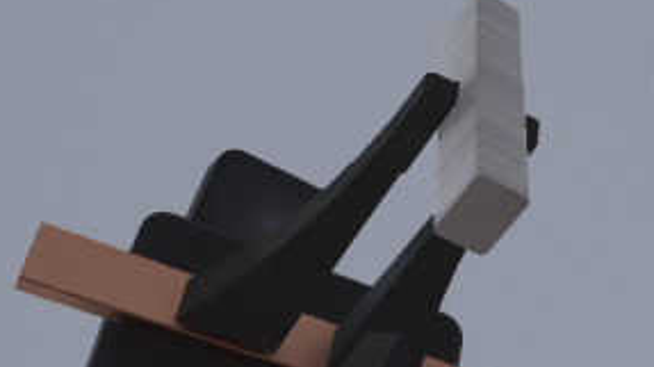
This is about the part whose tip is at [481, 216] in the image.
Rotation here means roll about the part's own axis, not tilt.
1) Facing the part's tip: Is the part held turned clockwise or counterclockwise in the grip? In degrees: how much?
Clockwise, 6 degrees
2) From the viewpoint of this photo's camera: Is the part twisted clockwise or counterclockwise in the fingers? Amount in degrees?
Clockwise, 6 degrees
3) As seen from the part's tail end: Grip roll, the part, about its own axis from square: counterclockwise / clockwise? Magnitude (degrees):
Counterclockwise, 6 degrees
